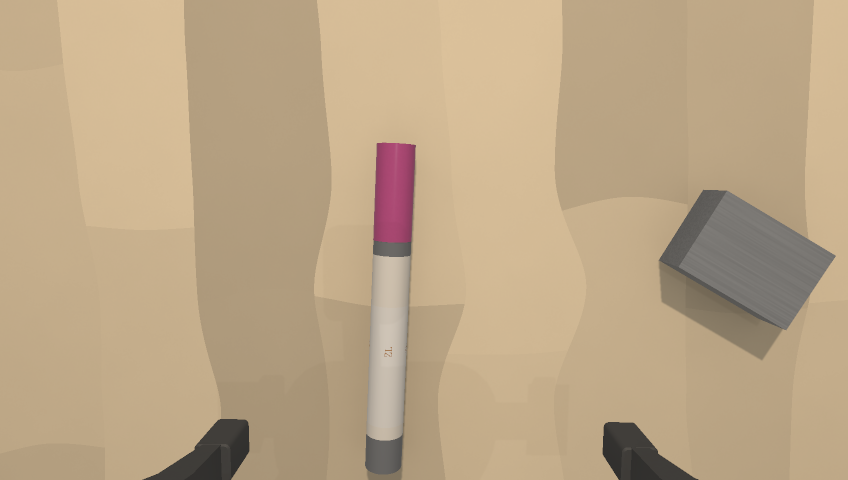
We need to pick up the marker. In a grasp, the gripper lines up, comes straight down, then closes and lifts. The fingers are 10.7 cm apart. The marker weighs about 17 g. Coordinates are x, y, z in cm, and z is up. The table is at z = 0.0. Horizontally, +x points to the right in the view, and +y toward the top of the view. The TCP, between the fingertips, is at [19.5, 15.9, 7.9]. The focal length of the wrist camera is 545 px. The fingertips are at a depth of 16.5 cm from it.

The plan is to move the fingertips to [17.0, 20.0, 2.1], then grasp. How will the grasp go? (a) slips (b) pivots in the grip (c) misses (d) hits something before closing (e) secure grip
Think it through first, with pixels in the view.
Open fingertips: [229, 273] and [496, 275]
Their height above the table: 2.1 cm
Way in: clear.
Between the pads: nothing. They close 0.5 cm short of it.
Answer: c
